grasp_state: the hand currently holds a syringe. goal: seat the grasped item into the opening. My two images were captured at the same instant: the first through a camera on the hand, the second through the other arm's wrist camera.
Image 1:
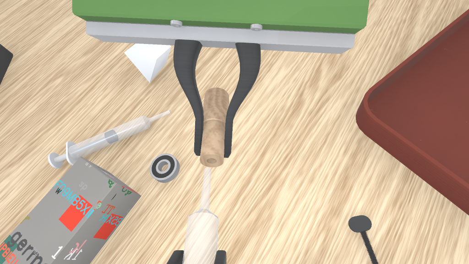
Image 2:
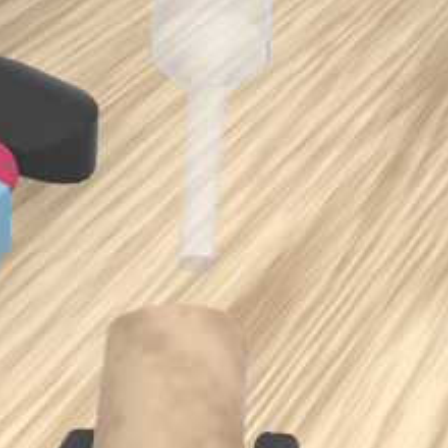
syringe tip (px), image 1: (207, 169)
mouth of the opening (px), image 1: (211, 161)
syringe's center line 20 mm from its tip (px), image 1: (203, 214)
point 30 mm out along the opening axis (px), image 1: (206, 228)
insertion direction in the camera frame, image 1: [0.01, -0.77, 0.64]
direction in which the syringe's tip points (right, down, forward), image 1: [0.01, -0.77, 0.64]
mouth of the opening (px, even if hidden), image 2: (177, 335)
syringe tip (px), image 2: (195, 263)
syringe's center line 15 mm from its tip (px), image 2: (206, 108)
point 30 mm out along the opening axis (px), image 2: (200, 34)
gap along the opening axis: 5.2 mm
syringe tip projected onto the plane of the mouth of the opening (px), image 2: (191, 326)
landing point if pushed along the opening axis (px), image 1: (208, 159)

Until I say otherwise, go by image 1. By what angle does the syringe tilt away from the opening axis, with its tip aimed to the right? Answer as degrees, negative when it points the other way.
0.0

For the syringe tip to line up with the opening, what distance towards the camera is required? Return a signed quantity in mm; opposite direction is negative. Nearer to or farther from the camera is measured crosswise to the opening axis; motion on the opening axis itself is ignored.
-1.3

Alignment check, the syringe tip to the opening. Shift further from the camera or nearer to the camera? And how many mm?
1.3 mm further
